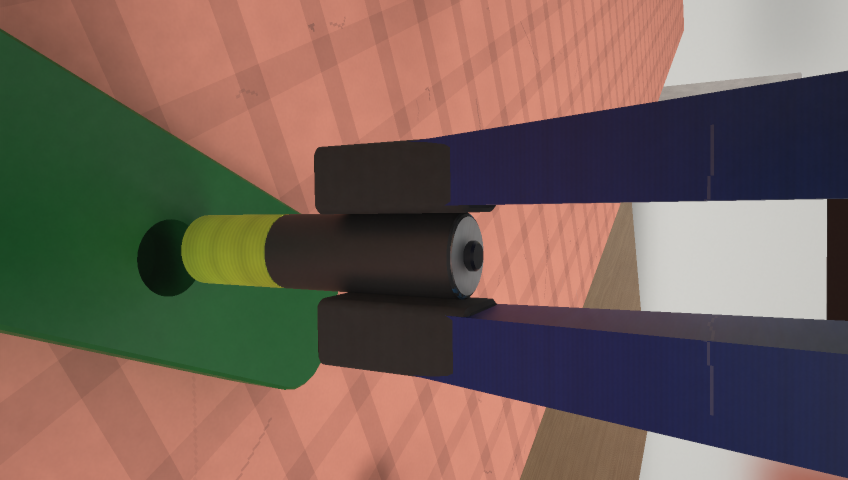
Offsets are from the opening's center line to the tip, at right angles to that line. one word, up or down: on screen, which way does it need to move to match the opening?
down

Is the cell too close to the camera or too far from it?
Too far
